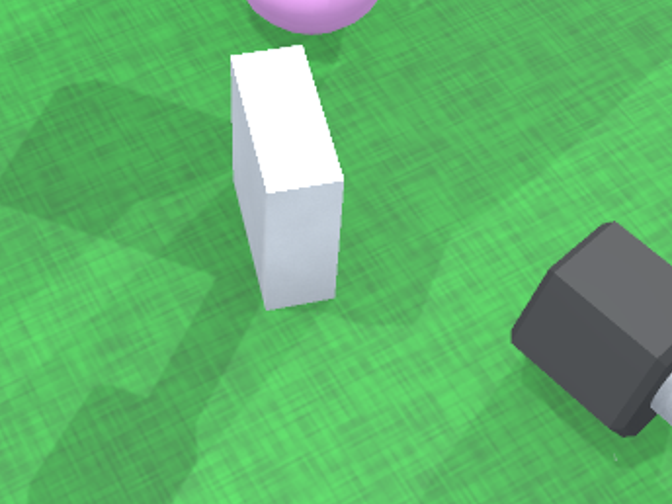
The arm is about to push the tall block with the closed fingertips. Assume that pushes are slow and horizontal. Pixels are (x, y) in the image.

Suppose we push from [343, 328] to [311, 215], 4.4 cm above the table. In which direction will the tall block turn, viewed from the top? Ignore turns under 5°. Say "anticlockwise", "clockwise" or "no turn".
no turn
